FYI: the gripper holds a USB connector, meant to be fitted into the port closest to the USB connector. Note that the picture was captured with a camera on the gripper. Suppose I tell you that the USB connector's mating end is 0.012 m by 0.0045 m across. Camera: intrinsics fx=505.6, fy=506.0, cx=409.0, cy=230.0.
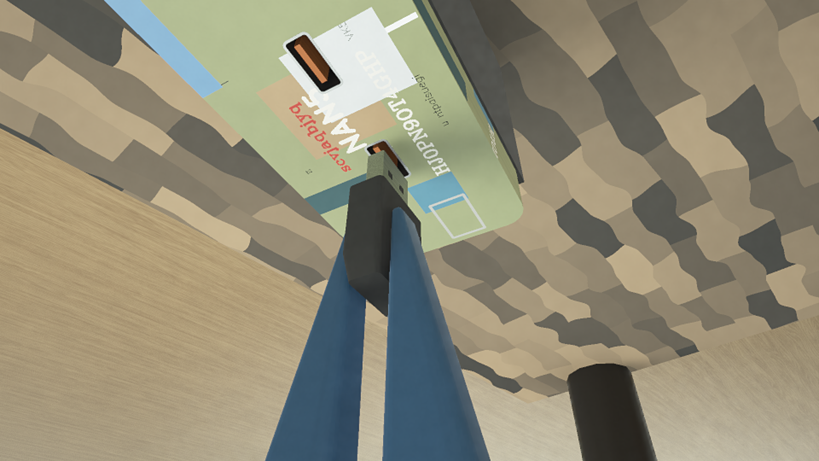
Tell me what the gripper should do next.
It's lined up and straight, so guide it straight in.
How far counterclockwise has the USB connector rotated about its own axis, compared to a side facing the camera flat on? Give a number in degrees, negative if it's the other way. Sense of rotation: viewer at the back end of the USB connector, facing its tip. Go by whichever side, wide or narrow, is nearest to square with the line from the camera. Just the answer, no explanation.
32
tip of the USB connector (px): (388, 169)
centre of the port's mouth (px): (388, 161)
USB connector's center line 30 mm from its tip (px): (384, 268)
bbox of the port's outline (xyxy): [365, 140, 409, 181]
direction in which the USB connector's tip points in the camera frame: [0.00, -0.76, 0.65]
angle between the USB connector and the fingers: 0°
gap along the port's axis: 3 mm
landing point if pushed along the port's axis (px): (388, 161)
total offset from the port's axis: 0 mm
